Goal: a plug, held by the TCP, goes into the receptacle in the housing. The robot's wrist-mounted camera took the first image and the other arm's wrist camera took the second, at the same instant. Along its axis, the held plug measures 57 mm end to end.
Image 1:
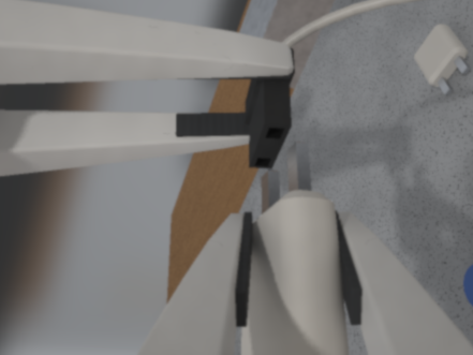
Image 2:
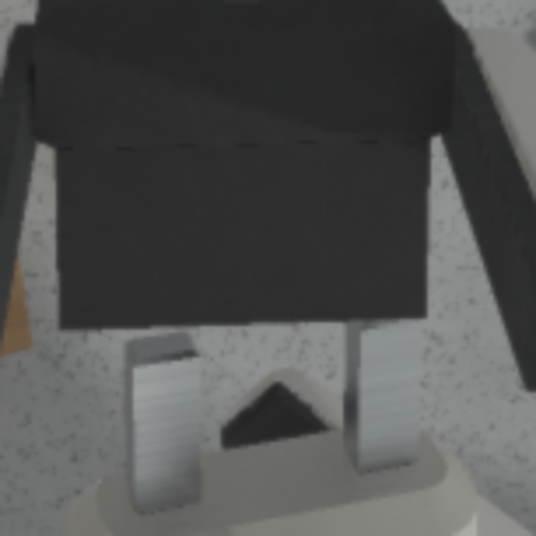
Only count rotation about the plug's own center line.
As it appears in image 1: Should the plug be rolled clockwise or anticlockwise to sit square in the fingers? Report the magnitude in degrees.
22° anticlockwise
